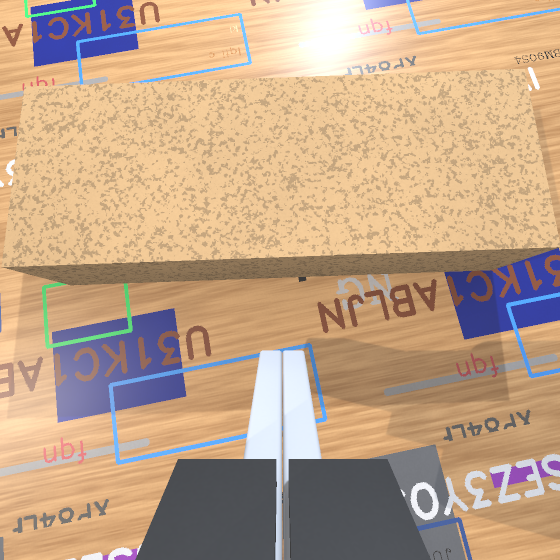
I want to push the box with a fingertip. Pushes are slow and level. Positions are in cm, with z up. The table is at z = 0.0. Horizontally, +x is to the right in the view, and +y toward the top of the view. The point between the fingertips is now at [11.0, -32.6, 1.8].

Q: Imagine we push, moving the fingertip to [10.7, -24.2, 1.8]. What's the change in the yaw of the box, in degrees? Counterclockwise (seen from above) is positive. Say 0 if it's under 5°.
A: 0

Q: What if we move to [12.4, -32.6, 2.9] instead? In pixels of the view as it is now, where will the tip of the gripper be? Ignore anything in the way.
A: [322, 379]
